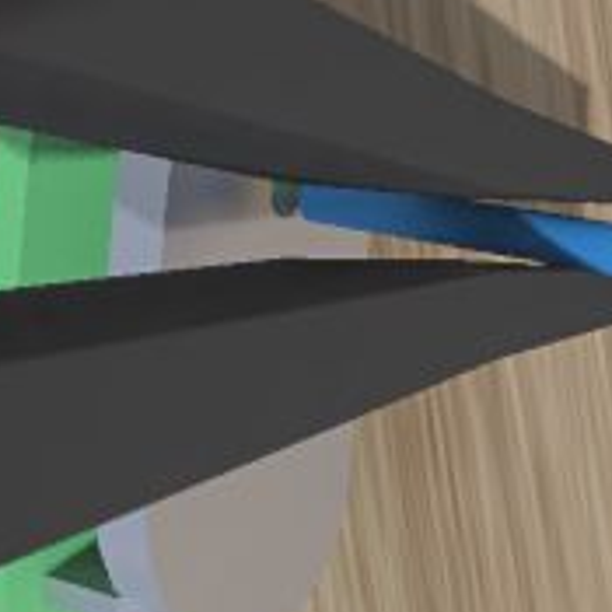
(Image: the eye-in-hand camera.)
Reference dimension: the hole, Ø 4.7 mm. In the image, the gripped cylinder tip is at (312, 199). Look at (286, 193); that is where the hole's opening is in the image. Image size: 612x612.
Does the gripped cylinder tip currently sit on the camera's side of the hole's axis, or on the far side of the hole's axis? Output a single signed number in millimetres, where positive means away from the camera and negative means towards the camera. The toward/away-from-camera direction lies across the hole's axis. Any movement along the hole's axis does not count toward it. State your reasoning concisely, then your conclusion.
Tip at (312, 199), hole at (286, 193)
Gap along the axis ≈ 4.3 mm
Pushed straight in, it lands at (275, 195)
Its miss has a component of 10.8 px towards the camera
Scale that way ≈ 6.7 px/mm
Offset = 10.8 / 6.7 = 1.6 mm
Final answer: -1.6
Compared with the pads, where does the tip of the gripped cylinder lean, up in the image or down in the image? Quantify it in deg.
up, 6°
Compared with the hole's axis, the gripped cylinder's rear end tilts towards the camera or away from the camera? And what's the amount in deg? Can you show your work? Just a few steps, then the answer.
If it were straight, the gripped cylinder would be seen about 53° from end-on
It's seen about 49° from end-on
Its rear end leans 53 - 49 = 4° towards the camera, so its tip points away from the camera
Final answer: towards, 4°
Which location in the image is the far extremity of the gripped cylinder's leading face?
(326, 200)
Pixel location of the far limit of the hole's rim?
(301, 194)
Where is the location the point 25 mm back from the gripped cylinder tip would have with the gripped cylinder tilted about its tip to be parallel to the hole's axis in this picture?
(558, 221)
